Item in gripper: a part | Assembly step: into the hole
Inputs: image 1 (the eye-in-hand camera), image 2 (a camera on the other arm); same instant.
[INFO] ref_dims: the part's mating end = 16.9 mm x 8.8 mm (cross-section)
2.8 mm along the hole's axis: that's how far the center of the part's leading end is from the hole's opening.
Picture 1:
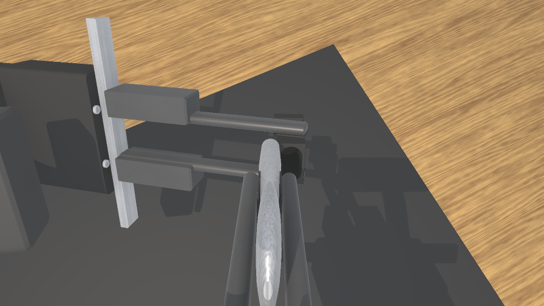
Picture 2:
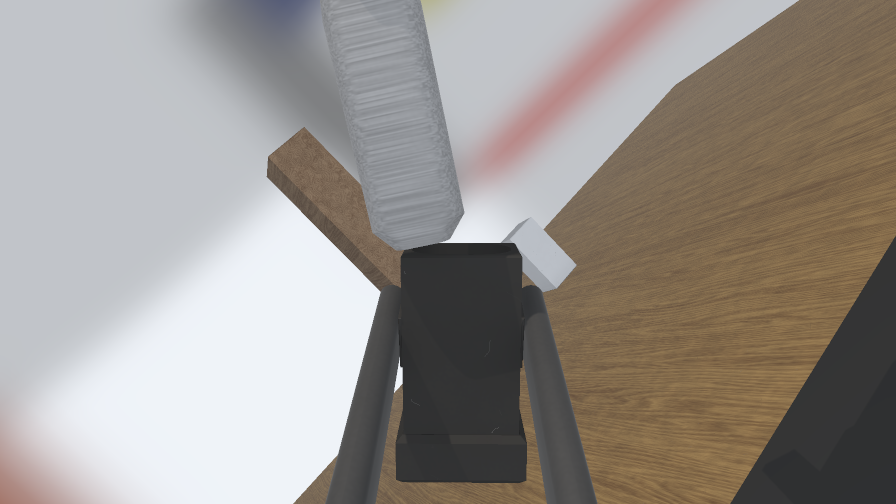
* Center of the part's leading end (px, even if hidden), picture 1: (270, 153)
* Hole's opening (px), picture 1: (290, 164)
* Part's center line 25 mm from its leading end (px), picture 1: (270, 165)
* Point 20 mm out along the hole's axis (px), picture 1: (292, 182)
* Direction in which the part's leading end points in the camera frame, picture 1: [0.00, -0.22, 0.98]
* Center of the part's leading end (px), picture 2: (423, 243)
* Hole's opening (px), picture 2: (461, 248)
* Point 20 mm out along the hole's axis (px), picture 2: (461, 146)
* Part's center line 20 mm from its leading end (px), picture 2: (398, 133)
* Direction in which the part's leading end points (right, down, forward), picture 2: [0.21, 0.96, 0.19]
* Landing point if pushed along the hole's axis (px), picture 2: (423, 259)
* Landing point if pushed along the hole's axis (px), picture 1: (270, 151)
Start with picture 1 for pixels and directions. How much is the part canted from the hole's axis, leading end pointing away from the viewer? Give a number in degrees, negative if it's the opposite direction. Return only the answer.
12
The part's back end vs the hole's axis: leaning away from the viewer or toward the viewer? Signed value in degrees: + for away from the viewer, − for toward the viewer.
-12
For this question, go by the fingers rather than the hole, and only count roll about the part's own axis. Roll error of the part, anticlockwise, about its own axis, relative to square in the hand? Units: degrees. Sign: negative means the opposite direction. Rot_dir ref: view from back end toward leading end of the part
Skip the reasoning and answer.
0
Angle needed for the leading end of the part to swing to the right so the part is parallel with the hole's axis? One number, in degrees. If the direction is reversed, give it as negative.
1
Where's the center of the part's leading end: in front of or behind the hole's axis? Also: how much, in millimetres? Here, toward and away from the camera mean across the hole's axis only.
7.7 mm in front
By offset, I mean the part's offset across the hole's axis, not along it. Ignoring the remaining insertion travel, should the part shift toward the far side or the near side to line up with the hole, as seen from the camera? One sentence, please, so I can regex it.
It should shift toward the far side.
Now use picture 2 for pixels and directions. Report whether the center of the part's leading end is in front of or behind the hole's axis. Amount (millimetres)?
10.4 mm in front
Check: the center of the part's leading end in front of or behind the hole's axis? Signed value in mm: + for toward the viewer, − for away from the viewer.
10.4
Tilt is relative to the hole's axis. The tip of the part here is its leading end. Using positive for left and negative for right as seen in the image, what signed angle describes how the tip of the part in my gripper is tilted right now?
-12°
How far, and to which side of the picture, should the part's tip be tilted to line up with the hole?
12° to the left
